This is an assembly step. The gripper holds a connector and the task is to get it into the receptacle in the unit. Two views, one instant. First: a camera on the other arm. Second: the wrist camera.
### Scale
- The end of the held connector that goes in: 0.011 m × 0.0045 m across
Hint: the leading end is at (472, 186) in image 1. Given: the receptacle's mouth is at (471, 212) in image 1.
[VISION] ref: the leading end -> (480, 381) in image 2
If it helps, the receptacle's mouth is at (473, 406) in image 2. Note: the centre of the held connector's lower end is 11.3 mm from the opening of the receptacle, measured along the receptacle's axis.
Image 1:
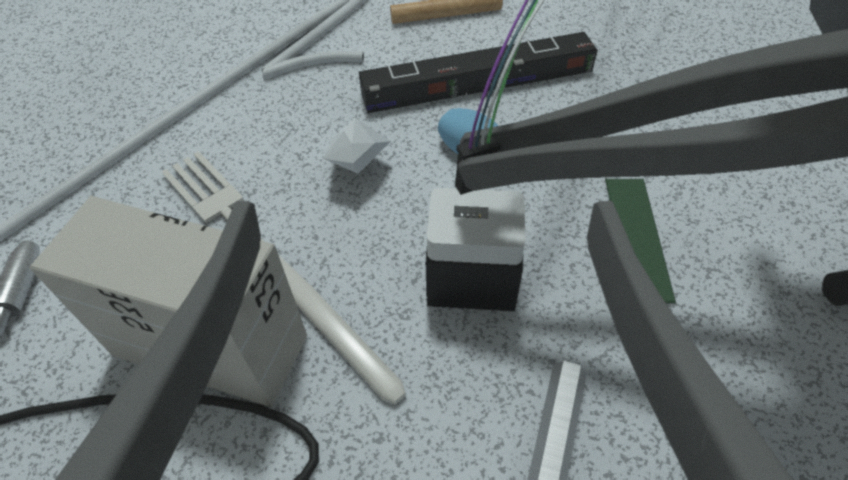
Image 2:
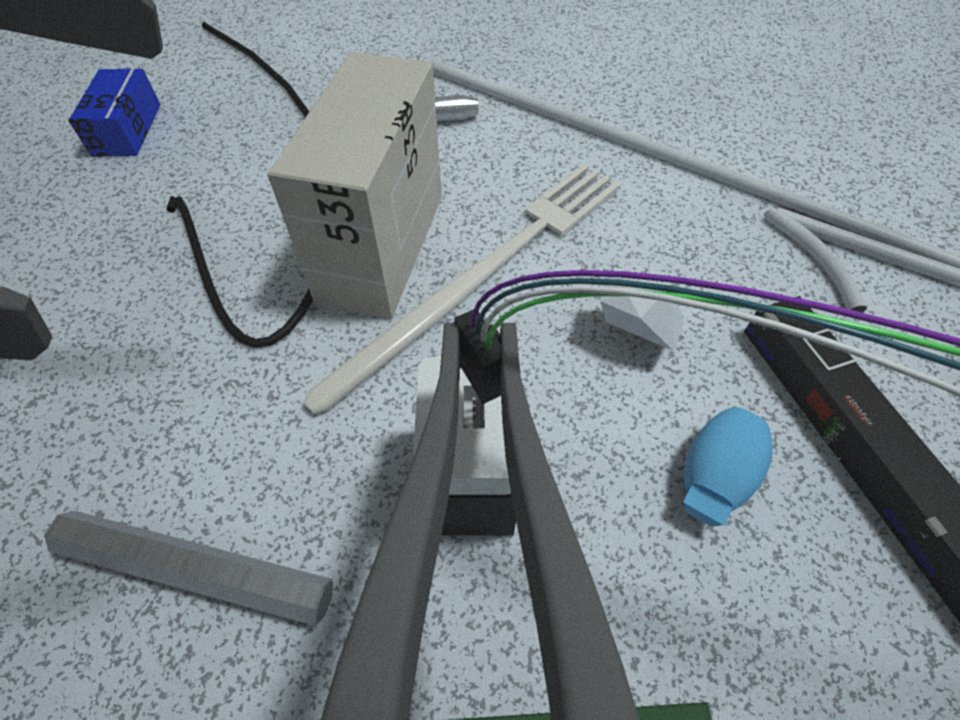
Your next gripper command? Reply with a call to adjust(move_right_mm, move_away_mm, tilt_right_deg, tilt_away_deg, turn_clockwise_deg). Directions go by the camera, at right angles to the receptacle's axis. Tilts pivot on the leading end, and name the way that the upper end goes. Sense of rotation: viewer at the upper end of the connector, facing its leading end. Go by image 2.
adjust(-1.4, 0.0, 0, 4, 28)
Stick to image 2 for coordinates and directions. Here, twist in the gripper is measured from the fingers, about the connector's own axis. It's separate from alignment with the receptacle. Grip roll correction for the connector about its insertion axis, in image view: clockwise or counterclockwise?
clockwise
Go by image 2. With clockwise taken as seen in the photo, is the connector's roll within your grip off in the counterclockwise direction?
Yes
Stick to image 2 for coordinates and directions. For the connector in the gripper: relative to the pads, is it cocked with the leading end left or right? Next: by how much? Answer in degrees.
0 deg
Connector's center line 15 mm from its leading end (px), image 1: (477, 152)
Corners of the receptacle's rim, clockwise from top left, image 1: (454, 205), (488, 207), (488, 218), (453, 217)
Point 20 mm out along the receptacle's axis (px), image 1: (473, 170)
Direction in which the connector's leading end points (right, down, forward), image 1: [-0.04, 0.60, 0.80]
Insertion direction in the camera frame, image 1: [0.02, 0.60, 0.80]
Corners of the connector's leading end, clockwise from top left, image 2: (459, 366), (477, 357), (501, 396), (482, 405)
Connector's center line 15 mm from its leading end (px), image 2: (480, 345)
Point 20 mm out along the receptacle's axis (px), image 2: (473, 359)
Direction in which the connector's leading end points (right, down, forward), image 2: [0.00, 0.50, 0.86]
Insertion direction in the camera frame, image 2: [0.00, 0.56, 0.83]
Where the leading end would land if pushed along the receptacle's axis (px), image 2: (480, 406)
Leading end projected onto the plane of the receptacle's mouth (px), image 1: (471, 208)
